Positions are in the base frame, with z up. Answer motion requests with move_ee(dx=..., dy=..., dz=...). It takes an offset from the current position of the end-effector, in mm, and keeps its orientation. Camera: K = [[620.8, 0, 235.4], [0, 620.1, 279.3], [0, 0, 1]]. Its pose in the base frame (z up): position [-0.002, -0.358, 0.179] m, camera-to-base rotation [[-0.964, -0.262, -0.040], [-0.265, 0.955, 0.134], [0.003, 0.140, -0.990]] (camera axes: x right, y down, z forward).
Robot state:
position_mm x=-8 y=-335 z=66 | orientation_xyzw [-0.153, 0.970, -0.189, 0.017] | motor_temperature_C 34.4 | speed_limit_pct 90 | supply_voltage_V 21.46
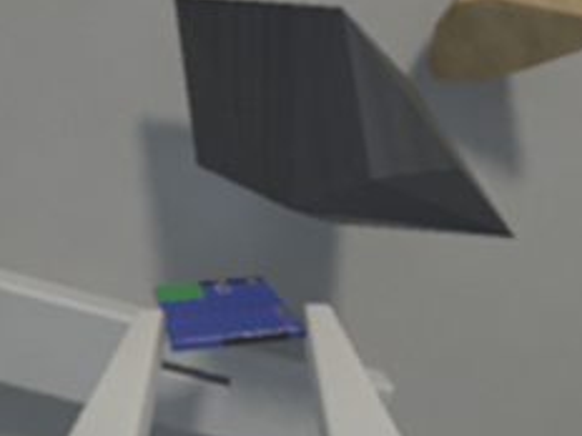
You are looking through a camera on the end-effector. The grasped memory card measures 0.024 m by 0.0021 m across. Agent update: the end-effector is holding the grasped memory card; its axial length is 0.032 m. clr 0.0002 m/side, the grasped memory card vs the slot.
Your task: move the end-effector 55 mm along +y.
move_ee(dx=0, dy=55, dz=0)
